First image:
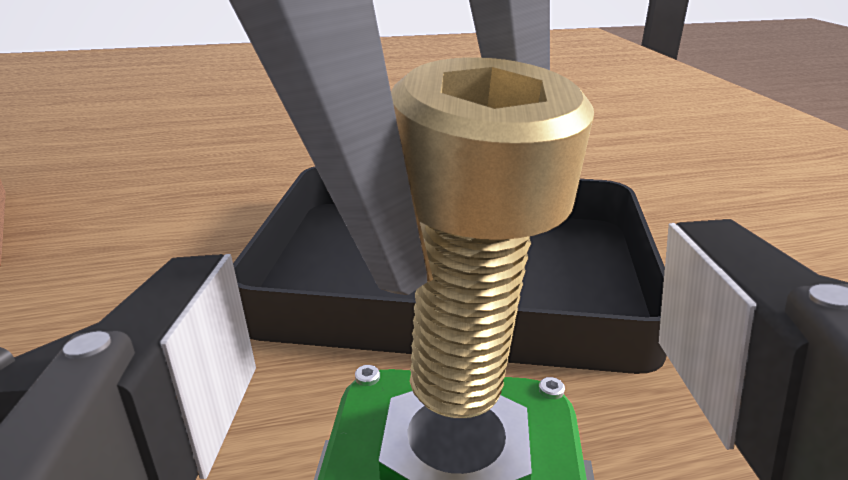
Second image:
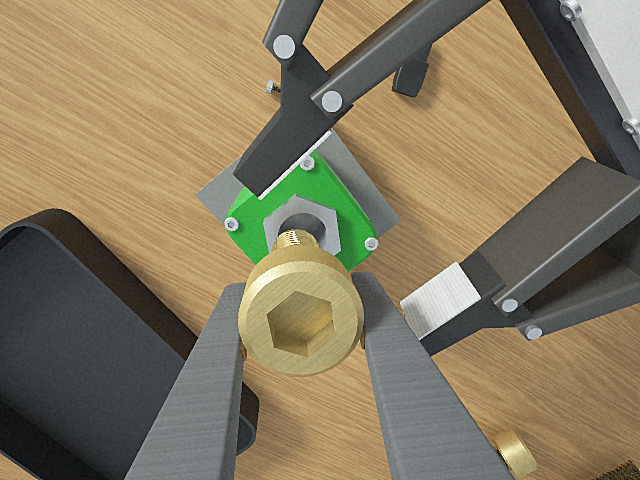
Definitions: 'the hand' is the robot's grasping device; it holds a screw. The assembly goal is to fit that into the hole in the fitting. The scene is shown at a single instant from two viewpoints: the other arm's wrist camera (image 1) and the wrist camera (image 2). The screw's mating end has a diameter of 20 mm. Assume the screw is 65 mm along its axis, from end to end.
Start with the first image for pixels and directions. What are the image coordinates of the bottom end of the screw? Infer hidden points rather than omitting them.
(456, 383)
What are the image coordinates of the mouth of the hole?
(456, 433)
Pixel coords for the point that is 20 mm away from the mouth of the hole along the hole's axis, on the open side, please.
(459, 361)
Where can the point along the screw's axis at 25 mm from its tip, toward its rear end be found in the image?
(467, 291)
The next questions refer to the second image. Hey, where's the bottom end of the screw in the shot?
(295, 252)
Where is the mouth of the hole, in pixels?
(302, 236)
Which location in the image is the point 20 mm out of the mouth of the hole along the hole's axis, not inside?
(303, 253)
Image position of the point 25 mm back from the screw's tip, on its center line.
(297, 272)
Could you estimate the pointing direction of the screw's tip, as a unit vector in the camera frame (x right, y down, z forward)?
[-0.08, -0.24, 0.97]
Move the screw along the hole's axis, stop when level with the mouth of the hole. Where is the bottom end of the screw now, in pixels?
(295, 244)
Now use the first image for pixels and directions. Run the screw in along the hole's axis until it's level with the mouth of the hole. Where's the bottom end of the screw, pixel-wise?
(454, 417)
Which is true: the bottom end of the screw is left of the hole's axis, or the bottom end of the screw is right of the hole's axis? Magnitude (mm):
1 mm left
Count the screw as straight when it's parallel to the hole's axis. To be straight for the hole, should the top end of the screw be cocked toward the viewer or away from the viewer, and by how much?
Away from the viewer, 4°
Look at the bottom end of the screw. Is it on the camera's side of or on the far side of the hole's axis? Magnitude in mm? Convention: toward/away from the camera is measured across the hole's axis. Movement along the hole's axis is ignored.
4 mm to the far side
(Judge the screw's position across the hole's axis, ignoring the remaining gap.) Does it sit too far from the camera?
Yes.
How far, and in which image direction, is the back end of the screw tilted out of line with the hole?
3° to the right
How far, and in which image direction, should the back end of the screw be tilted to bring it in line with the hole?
3° to the left
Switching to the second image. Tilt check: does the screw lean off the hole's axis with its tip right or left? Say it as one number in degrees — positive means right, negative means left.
-1
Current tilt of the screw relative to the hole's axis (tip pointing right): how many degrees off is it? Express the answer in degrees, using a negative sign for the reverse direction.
-1
